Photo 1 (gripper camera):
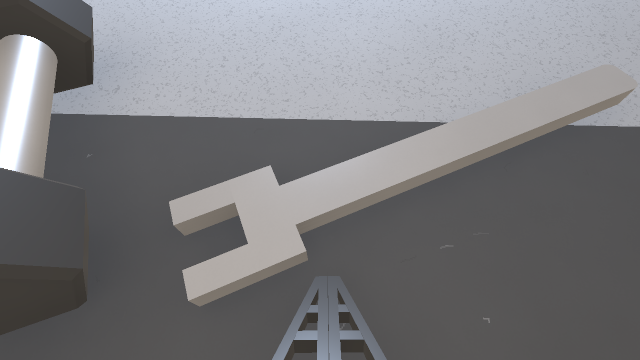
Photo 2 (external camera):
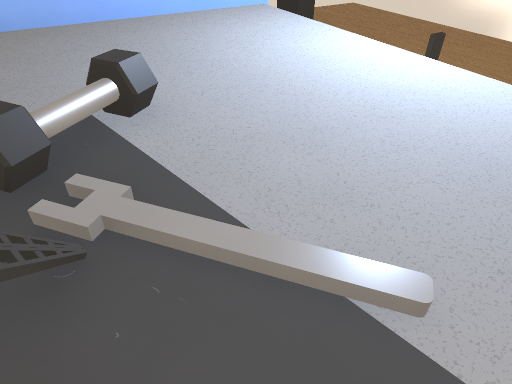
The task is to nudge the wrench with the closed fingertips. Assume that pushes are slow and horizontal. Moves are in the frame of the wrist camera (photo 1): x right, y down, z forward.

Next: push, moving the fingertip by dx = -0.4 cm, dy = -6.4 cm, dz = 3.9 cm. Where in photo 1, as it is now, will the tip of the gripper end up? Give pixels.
(318, 136)

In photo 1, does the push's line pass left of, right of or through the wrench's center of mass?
Left of it

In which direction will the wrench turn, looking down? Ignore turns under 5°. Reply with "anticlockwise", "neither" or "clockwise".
clockwise
